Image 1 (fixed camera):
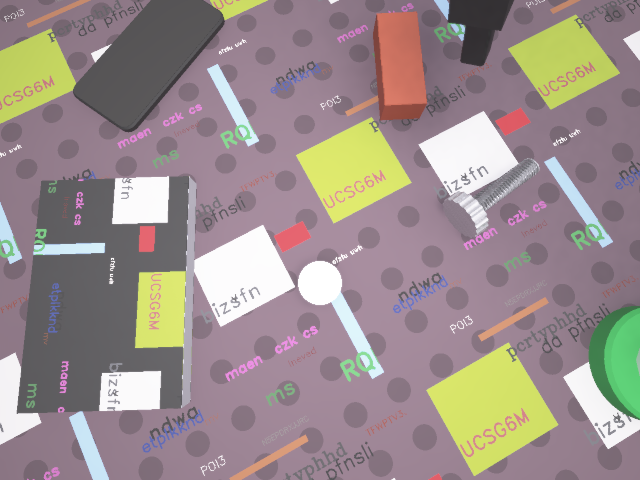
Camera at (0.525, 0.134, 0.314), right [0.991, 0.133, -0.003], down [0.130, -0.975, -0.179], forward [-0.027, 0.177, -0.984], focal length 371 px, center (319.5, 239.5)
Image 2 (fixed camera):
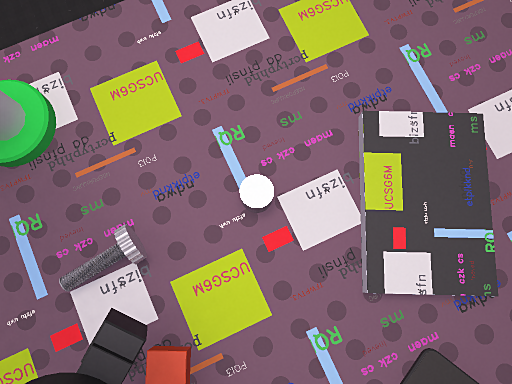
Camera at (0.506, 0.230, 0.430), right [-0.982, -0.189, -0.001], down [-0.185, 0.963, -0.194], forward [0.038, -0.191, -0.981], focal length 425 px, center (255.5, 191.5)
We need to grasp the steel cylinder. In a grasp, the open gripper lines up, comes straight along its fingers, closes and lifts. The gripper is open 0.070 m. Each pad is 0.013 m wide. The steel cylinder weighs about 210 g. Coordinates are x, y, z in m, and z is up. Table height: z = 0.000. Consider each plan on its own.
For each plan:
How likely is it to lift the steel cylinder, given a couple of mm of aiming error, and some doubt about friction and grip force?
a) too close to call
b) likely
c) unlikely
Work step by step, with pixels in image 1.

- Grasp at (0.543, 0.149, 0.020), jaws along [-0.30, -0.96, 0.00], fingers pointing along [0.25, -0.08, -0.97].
Open fingertips: (328, 333) and (364, 251)
Their height above the table: 0.020 m
Way in: clear.
The fingers overlap it by 0.013 m from their tips.
They only catch its edge, so the first finger pushes it aside.
Answer: c

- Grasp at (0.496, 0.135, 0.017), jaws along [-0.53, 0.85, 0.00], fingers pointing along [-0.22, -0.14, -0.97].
Open fingertips: (268, 261) and (303, 343)
Their height above the table: 0.017 m
Way in: clear.
Between the pads: nothing. They close 0.003 m to the side of it.
Answer: c

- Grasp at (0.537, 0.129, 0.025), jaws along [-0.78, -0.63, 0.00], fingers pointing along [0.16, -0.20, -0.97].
Open fingertips: (297, 341) and (375, 292)
Their height above the table: 0.025 m
Way in: clear.
Between the pads: nothing. They close 0.003 m to the side of it.
Answer: c
